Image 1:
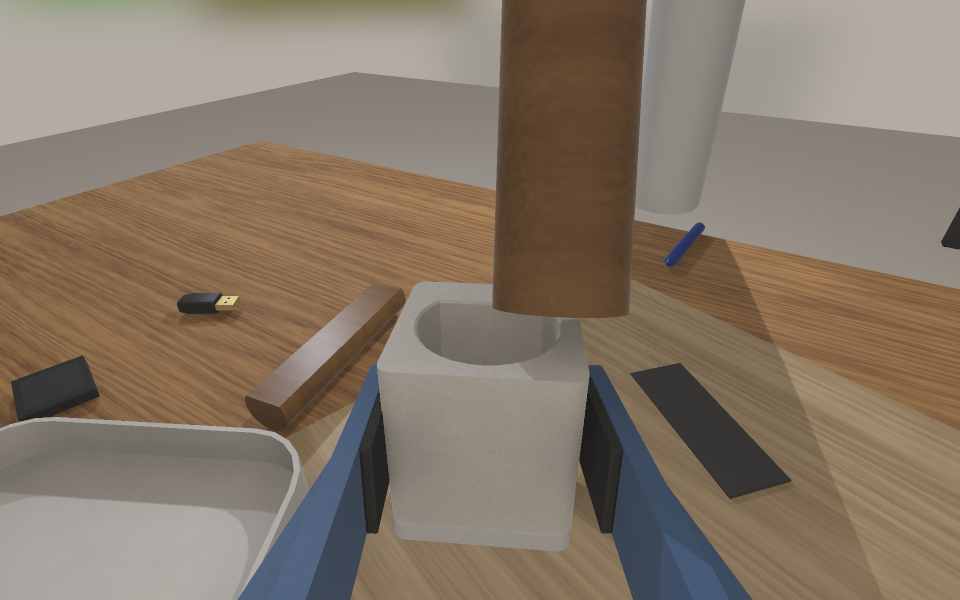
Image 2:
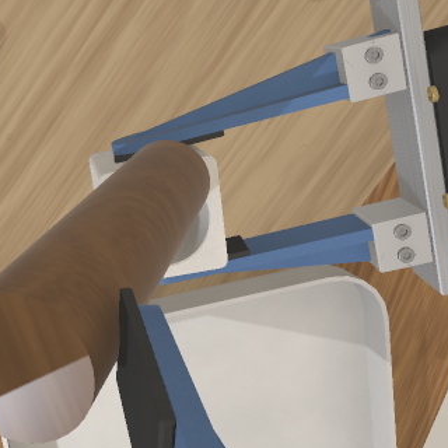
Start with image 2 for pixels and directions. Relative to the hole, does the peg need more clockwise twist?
Yes.
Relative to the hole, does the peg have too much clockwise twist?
No.
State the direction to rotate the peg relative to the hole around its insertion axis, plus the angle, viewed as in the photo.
clockwise, 12°
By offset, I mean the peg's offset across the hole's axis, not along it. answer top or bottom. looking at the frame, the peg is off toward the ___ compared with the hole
top
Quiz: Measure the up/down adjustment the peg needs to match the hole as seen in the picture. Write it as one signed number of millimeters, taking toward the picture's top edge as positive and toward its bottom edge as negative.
-13.7 mm
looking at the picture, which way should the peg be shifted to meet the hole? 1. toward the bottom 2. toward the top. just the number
1
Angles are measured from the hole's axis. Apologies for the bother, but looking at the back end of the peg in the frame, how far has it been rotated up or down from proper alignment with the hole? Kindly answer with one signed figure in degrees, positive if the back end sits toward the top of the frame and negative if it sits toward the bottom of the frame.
-4°
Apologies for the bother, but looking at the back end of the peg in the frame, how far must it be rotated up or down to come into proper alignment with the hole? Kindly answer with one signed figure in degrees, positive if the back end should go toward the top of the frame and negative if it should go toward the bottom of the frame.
+4°
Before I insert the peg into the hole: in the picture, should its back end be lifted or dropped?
Lifted
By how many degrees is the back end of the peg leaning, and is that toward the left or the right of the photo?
22°, toward the left.
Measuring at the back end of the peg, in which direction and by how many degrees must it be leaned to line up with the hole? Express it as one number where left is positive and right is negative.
-22°
